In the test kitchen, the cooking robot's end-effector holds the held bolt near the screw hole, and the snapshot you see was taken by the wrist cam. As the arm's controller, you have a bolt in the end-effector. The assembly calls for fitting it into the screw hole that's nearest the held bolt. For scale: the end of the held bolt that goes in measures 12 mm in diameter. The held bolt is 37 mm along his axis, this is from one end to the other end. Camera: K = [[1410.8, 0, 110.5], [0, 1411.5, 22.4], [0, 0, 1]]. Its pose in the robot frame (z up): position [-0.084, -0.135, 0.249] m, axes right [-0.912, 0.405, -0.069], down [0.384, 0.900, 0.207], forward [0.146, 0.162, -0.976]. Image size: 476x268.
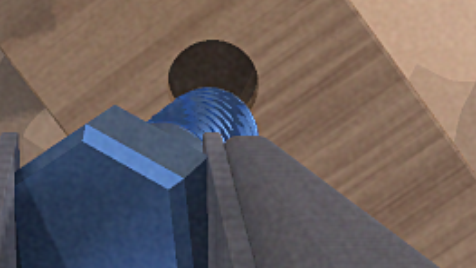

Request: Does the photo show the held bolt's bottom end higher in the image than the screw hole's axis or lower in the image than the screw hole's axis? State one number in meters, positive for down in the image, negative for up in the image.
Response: 0.0001
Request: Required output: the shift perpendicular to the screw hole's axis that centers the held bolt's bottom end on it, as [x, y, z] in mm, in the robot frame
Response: [0.0, -0.1, 0.0]
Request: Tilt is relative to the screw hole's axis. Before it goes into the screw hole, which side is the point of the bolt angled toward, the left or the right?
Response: It's angled toward the right.
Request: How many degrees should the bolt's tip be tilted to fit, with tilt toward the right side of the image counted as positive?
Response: -18°
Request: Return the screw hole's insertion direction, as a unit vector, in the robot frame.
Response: [0.00, 0.00, -1.00]
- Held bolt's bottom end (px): [212, 133]
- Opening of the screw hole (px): [212, 84]
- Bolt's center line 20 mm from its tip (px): [155, 182]
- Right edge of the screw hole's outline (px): [258, 85]
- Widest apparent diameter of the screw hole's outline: 92 px
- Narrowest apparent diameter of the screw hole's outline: 88 px
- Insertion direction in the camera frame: [0.07, -0.21, 0.98]
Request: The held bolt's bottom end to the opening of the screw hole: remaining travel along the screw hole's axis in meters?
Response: Hard to tell from nearly end-on: roughly 0.0150 to 0.0360 m. A look from the side would help.
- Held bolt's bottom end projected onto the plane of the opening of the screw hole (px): [212, 85]
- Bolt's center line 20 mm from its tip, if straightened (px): [213, 186]
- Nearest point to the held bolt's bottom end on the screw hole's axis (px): [212, 132]
